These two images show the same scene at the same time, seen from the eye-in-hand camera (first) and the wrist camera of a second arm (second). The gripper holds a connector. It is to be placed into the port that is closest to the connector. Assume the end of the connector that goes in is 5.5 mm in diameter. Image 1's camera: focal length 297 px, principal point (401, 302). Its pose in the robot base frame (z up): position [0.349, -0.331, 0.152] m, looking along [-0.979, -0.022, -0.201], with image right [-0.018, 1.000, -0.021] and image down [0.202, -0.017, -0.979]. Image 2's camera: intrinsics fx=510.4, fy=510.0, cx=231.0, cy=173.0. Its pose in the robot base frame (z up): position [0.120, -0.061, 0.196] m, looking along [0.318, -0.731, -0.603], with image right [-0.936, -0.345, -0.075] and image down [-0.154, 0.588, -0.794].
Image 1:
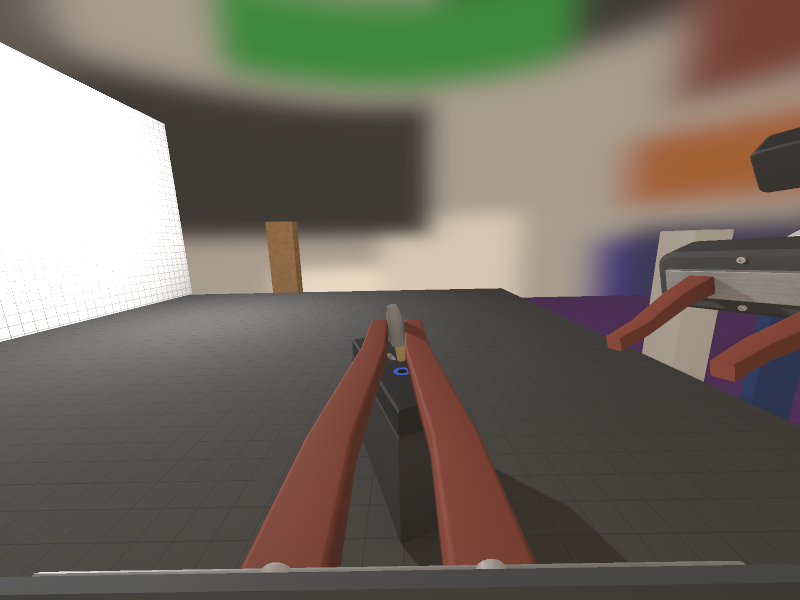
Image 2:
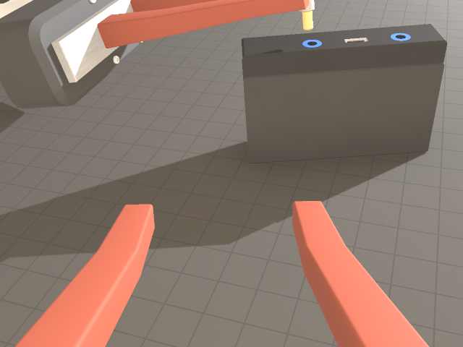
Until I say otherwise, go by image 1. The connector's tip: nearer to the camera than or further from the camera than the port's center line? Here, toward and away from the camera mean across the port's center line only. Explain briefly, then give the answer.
Image 1: tip at (402, 360), port at (402, 371)
Image 2: tip at (308, 29), port at (312, 43)
Let g be the gap along the axis, d the offset away from image 1's camera, and s the offset to the right in image 1
s ≈ 0.1 mm
In image 1 it looks 6.5 mm out along the axis: 0.91 g + 0.42 d = 6.5
In image 2 it looks -2.3 mm across the axis (right is positive): 0.98 d - 0.2 s = -2.3
Solving: g = 8.2 mm, d = -2.3 mm
=> Nearer

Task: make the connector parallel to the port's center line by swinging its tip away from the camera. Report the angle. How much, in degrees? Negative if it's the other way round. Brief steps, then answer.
If it were straight, the connector would be seen about 67° from end-on
It's seen about 61° from end-on
Its tail end leans 67 - 61 = 6° nearer to the camera, so its tip points further from the camera
=> -6

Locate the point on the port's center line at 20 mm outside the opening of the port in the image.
(401, 339)

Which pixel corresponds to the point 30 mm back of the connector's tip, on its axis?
(393, 313)

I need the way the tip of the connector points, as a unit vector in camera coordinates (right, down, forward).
[0.17, 0.93, 0.32]

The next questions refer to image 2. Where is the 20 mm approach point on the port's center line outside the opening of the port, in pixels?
(312, 9)

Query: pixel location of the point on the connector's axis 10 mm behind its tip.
(306, 11)

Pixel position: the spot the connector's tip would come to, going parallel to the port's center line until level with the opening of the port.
(308, 43)

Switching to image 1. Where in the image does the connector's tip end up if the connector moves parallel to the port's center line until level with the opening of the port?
(402, 372)

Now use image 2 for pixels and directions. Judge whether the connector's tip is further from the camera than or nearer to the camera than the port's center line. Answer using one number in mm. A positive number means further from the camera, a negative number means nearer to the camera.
+0.4

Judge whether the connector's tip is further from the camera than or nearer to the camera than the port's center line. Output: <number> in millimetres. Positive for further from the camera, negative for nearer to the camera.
+0.4
